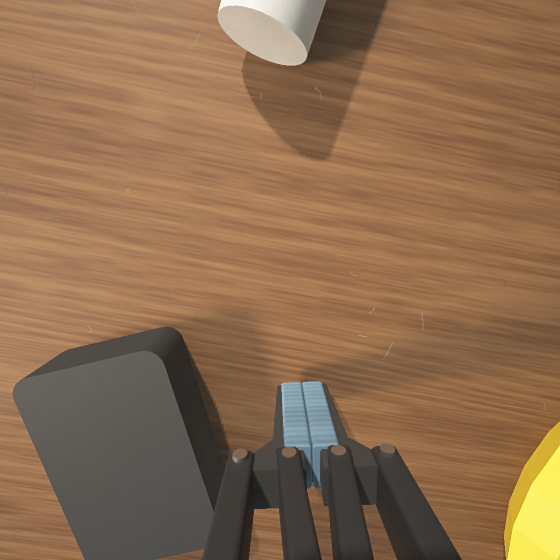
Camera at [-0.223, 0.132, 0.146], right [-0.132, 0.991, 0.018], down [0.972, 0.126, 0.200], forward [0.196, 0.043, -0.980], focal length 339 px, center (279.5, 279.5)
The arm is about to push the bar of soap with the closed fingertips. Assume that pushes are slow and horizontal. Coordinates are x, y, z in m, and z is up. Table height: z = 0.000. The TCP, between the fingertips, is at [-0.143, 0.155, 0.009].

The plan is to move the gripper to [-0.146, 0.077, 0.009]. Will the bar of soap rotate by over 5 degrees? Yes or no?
Yes

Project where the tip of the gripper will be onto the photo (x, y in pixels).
[126, 373]

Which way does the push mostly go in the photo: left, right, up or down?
left

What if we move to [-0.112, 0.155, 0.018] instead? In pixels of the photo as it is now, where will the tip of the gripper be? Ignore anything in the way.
[293, 474]

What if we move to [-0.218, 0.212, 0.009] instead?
[464, 250]

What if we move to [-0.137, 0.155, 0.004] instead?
[299, 405]

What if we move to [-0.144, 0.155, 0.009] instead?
[302, 397]

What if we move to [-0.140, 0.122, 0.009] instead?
[226, 397]

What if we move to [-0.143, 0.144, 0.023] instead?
[278, 414]
